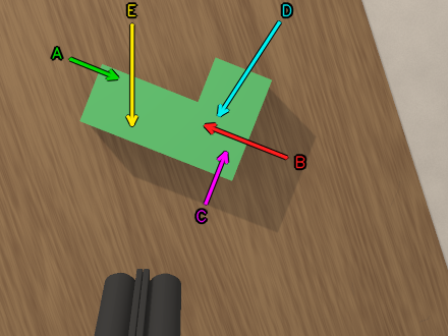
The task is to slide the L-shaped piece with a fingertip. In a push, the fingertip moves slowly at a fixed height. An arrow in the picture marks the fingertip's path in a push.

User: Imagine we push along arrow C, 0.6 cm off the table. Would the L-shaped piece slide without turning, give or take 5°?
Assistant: No.
